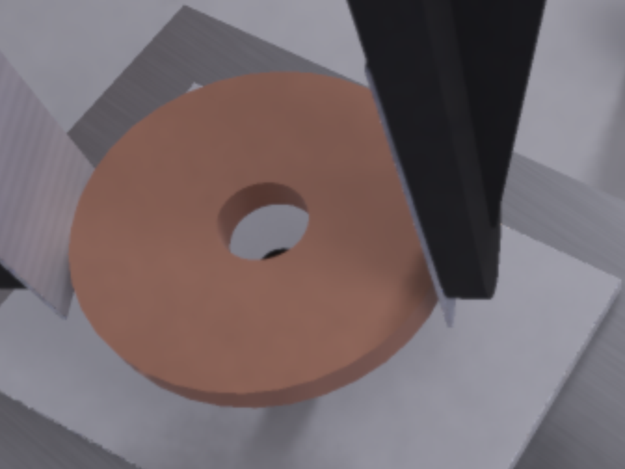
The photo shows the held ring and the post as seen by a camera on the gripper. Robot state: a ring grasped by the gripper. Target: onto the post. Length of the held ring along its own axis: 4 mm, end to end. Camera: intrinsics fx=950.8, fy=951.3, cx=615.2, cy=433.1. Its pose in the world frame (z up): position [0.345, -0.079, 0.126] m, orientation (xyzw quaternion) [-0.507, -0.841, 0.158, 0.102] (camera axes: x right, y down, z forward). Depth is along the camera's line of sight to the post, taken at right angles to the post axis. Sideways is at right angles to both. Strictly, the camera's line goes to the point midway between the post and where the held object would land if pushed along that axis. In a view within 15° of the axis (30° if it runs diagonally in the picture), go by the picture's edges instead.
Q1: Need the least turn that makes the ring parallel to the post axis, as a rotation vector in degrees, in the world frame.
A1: [0, 0, 0]

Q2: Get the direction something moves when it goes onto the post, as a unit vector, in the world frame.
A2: [0.00, 0.00, -1.00]

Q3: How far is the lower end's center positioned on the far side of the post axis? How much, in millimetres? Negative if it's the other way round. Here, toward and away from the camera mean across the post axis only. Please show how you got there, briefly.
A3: Lower end at [274, 241], post at [280, 268]
Gap along the axis ≈ 3.0 mm
Pushed straight on, it lands at [282, 255]
Its miss has a component of 10.4 px to the far side
Scale that way ≈ 7.15 px/mm
Offset = 10.4 / 7.15 = 1.5 mm
=> +1.5

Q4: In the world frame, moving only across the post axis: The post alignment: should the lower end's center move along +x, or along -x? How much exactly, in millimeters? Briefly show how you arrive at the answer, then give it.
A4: Move right ≈ -1.0 mm, along [-0.87, 0.50, 0.00]
Move to the far side ≈ -1.5 mm, along [-0.50, -0.87, 0.00]
x: -1.0 × -0.87 + -1.5 × -0.5 = 1.6 mm
=> +x, 1.6 mm

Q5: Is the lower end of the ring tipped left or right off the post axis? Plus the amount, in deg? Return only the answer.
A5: 0 degrees

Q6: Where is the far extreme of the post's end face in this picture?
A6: [269, 249]

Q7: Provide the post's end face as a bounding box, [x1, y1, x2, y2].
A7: [254, 246, 306, 290]

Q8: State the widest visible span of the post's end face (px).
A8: 53 px

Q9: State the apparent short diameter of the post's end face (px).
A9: 43 px

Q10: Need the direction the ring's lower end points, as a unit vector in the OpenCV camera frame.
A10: [-0.01, 0.37, 0.93]

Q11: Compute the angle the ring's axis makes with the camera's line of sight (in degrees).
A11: 37 degrees

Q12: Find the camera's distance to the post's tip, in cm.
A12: 12.1 cm

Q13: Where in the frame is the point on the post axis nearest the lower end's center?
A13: [272, 254]

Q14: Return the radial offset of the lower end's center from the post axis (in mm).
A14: 1.8 mm
